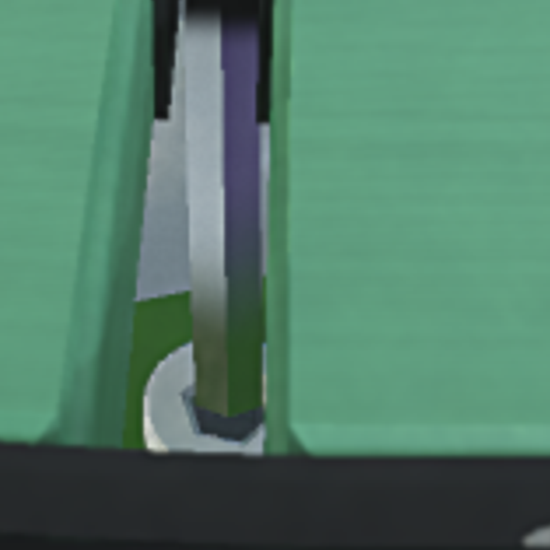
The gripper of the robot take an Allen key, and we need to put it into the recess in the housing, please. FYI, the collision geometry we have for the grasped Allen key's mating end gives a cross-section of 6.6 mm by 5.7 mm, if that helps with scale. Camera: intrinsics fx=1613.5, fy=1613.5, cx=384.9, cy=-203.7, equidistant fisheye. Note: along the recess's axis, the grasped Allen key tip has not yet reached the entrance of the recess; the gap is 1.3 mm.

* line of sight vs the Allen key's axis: 53 deg

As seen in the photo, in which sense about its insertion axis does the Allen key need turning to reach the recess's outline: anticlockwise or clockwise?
anticlockwise
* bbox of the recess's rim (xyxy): [190, 372, 268, 437]

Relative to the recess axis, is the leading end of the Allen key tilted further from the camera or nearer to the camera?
nearer

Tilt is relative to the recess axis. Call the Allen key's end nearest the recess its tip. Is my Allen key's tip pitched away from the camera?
No.
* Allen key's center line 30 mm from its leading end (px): (223, 85)
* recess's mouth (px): (229, 404)
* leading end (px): (229, 397)
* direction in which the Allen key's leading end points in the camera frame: [-0.03, 0.96, 0.26]
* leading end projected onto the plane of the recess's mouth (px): (229, 405)
